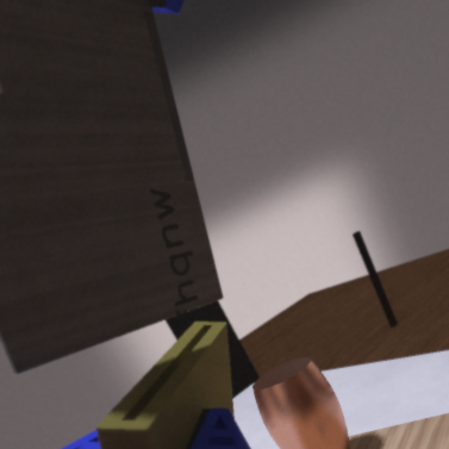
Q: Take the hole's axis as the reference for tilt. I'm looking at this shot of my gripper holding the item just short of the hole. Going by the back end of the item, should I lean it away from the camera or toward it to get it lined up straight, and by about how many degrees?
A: Toward the camera, 6°

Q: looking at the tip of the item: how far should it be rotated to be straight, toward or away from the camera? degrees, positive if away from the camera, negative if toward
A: +6°

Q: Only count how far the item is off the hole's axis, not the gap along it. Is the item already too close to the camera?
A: No

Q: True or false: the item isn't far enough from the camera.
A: False

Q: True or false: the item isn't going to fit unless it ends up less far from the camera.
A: True

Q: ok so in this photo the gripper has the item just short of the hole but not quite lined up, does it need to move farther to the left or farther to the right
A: farther to the right

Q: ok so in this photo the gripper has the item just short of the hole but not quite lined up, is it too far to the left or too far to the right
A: too far to the left

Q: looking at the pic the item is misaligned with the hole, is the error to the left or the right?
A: to the left

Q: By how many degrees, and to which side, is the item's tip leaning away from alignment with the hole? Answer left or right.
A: 8 degrees, right

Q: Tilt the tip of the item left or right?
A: Left

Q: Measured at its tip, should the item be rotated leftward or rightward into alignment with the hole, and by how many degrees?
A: Leftward, 8°
